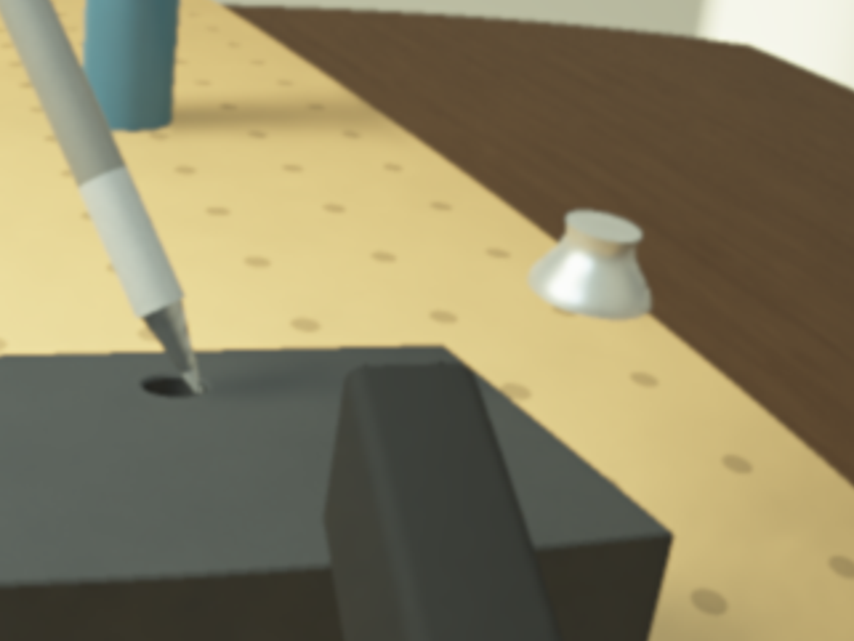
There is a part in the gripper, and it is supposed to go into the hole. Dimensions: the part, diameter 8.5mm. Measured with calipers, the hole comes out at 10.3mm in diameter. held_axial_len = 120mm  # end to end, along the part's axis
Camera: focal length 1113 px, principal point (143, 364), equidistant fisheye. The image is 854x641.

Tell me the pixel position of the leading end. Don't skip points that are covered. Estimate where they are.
(198, 392)
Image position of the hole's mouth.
(175, 385)
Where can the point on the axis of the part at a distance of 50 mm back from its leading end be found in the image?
(68, 101)
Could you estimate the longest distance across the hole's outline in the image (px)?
64 px
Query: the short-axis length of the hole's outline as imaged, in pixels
22 px
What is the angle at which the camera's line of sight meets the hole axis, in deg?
70 degrees
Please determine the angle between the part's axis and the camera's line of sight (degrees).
84 degrees
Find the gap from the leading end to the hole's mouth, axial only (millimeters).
0.4 mm
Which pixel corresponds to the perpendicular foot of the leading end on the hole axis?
(175, 383)
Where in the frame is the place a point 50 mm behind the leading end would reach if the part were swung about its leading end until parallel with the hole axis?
(210, 68)
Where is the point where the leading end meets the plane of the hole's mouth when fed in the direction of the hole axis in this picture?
(198, 394)
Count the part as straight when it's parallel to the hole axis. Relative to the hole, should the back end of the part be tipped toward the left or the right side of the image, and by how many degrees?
Toward the right side, 26 degrees
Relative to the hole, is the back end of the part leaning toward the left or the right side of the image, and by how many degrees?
Toward the left side, 26 degrees
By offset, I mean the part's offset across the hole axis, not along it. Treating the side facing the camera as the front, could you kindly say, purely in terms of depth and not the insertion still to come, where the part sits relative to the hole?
In front of it
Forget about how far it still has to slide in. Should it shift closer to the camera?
No
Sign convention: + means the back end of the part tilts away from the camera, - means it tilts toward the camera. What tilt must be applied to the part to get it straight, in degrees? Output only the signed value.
-14
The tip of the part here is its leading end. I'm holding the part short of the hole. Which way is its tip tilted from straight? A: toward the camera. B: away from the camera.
A
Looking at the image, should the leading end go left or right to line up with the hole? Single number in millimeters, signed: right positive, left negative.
-3.7
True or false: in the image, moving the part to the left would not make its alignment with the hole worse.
True
